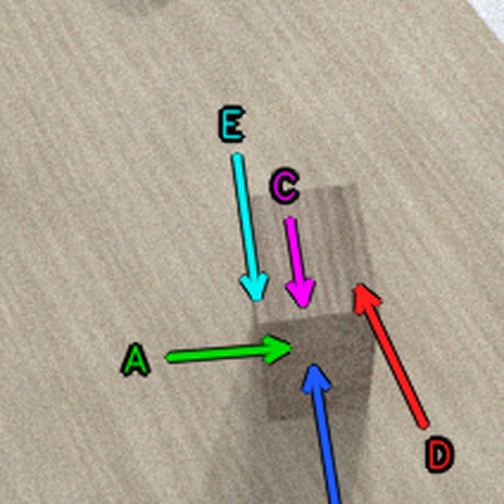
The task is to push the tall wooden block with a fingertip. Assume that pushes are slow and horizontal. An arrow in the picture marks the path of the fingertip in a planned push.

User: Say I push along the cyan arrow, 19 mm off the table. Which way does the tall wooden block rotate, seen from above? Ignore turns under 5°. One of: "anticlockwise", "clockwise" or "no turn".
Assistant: anticlockwise
